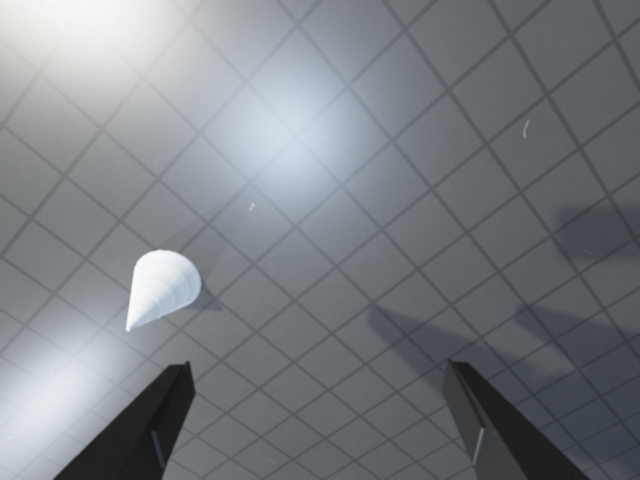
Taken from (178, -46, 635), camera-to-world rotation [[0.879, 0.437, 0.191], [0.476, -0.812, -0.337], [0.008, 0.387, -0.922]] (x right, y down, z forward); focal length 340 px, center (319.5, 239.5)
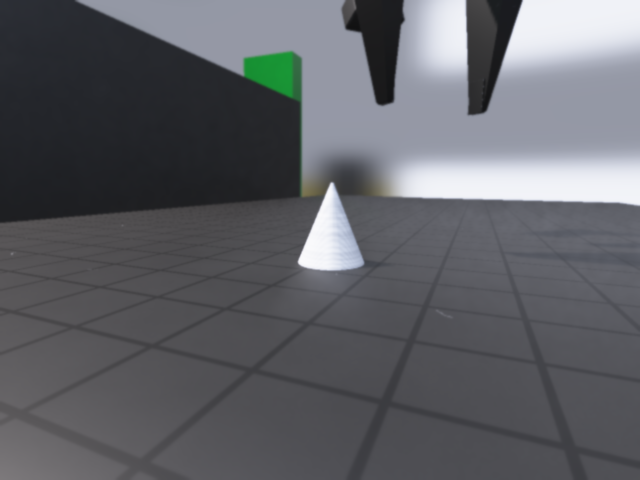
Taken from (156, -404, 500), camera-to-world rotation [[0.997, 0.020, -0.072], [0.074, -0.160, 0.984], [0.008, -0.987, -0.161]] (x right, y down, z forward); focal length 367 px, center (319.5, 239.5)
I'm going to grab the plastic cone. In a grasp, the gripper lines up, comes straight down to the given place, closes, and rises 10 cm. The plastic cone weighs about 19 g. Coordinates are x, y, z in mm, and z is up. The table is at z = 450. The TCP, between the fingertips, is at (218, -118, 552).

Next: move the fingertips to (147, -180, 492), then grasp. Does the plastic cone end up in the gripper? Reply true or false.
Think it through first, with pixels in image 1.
Open fingertips: (55, 319) and (214, 318)
Their height above the table: 42 mm
Way in: clear.
The fingers overlap it by 7 mm from their tips.
Width at the pads: 5 mm
Once gripped, the pads press on it about 20° from head-on.
Weight: about 19 g
Center of mass: (159, 290), 0 mm horizontally from the middle of where it's gripped
The pads can hold that.
Answer: true
